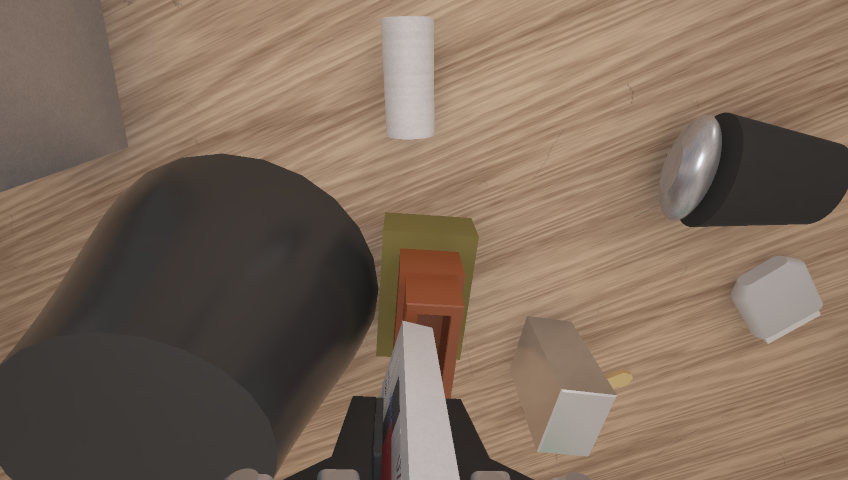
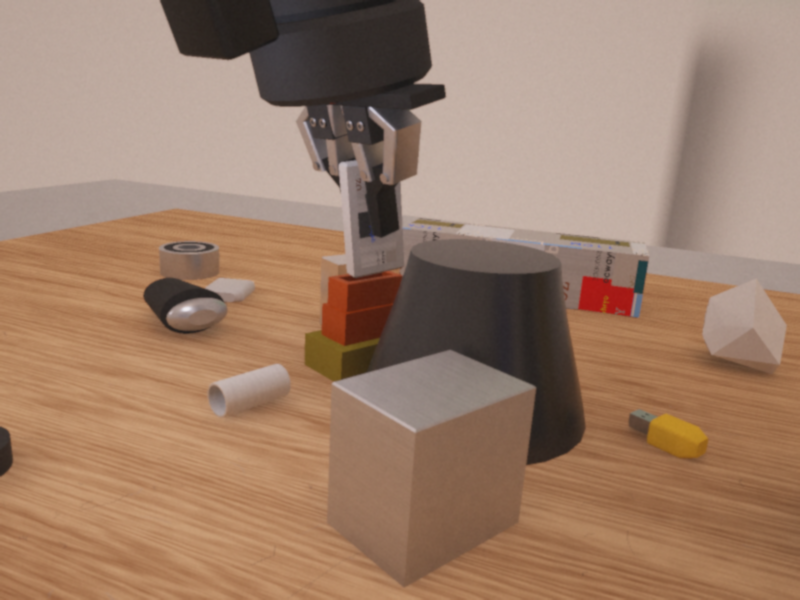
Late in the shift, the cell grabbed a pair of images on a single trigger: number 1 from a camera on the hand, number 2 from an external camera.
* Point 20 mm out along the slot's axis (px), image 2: [367, 239]

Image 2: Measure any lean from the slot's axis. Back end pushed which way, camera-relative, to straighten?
Away from the camera.

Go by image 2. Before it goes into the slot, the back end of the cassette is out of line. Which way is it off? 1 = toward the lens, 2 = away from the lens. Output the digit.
1

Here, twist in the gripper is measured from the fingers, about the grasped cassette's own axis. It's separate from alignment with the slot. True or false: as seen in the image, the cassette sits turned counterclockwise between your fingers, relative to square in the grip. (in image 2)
False

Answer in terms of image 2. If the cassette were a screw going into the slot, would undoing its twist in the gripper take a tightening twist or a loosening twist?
It would take a loosening twist of 12 degrees.

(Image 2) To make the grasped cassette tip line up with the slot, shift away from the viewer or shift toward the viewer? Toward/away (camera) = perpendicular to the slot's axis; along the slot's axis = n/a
Away

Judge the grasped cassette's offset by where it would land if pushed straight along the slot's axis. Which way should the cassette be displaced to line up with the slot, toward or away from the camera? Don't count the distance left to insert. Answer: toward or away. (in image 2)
away
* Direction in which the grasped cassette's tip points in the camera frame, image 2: [0.04, 0.93, 0.36]
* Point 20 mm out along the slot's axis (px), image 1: [433, 407]
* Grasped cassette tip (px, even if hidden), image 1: [403, 365]
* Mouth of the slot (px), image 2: [366, 275]

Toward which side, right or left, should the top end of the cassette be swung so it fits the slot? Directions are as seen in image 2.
right

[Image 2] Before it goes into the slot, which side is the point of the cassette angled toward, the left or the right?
It's angled toward the right.

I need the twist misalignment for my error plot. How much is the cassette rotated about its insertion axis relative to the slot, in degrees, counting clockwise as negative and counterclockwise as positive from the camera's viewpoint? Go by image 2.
-12°

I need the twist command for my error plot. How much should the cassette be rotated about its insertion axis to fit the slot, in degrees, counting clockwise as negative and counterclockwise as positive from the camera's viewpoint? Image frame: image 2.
12°
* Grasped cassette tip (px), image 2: [376, 271]
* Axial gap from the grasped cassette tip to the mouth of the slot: 4.3 mm
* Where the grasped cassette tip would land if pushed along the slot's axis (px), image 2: [375, 279]
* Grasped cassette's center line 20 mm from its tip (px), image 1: [404, 411]
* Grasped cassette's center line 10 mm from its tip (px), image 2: [374, 253]

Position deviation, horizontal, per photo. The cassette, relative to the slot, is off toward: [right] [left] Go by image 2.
Right

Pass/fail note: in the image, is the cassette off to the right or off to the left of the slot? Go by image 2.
Off to the right
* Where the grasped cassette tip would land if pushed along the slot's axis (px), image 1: [403, 356]
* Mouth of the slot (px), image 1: [429, 357]

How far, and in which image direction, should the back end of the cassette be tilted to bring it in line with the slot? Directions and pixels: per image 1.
2° to the left

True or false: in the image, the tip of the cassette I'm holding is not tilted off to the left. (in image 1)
False

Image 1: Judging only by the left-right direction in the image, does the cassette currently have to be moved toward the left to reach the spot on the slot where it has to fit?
No

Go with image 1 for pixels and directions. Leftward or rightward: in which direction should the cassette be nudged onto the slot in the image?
Rightward
